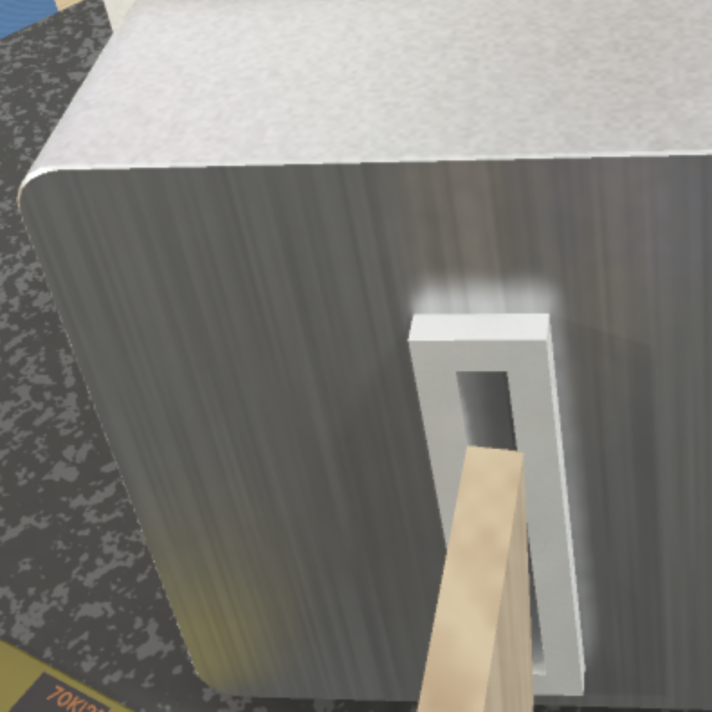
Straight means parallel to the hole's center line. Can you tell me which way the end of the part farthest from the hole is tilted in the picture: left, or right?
Left
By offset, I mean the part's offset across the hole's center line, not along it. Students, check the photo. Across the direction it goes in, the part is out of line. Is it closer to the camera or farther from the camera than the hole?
Closer
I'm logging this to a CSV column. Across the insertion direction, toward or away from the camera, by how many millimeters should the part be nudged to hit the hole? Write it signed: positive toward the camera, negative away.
-20.3
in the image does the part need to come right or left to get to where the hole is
left
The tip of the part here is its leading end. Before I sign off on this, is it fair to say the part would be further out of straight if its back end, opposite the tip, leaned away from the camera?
Yes
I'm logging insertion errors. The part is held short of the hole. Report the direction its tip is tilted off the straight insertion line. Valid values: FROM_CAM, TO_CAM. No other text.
TO_CAM
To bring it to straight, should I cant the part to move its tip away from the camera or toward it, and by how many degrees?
Tip away from the camera, 12°
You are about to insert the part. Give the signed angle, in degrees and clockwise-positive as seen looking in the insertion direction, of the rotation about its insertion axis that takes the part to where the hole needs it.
-5°
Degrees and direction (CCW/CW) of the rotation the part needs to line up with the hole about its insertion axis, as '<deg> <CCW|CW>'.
5 CCW
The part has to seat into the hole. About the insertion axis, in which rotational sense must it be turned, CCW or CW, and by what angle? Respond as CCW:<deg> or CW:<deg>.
CCW:5
